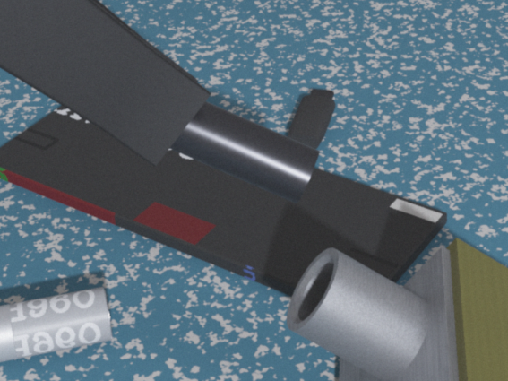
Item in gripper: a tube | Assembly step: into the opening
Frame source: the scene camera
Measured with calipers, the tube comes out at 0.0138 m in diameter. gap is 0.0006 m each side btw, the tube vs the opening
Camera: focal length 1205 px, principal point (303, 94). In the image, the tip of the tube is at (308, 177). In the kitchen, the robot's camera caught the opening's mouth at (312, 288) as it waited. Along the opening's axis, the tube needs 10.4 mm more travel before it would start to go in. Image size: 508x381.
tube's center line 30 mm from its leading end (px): (193, 127)
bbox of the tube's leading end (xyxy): [296, 150, 319, 203]
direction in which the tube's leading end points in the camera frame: [0.92, 0.40, 0.03]
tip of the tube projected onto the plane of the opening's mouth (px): (343, 198)
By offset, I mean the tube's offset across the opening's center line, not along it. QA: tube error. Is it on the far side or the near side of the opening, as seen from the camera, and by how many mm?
Far side, 12 mm
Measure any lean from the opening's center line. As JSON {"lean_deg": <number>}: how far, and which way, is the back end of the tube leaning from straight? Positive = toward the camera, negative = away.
{"lean_deg": -13.4}
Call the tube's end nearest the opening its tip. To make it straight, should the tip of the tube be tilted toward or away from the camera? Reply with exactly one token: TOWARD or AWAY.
AWAY
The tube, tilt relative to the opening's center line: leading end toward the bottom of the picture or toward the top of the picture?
up
